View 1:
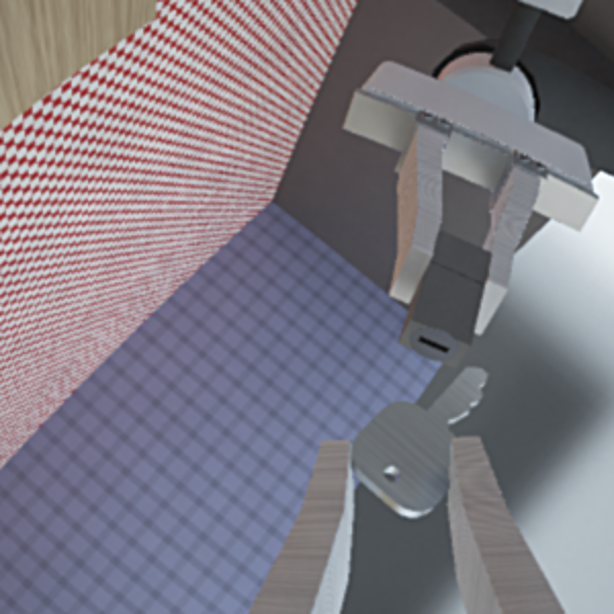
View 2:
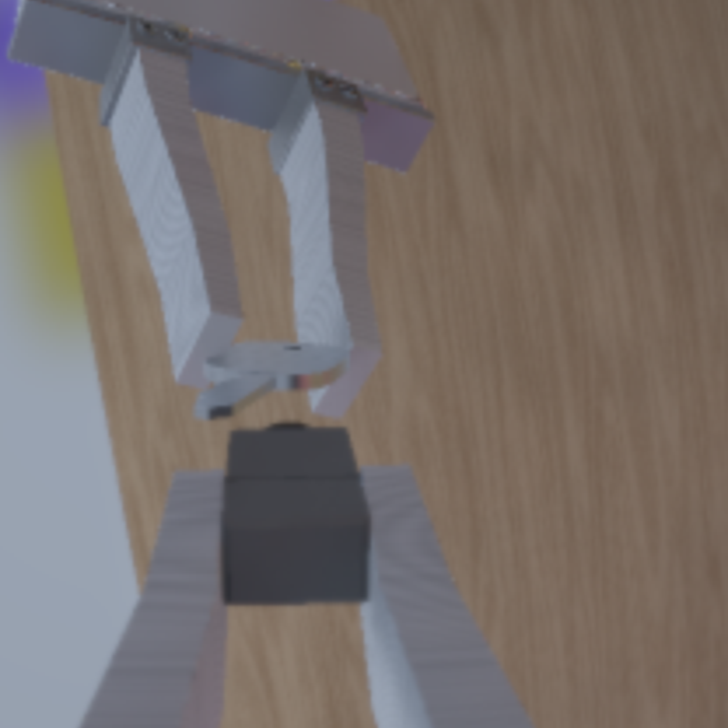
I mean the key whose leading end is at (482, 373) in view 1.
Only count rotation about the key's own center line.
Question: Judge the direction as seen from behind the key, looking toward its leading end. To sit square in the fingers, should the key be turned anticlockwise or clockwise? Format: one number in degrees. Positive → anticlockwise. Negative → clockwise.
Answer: 21

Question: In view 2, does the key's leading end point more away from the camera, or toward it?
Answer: Toward

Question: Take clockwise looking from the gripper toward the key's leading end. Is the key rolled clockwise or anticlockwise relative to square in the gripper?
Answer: Clockwise
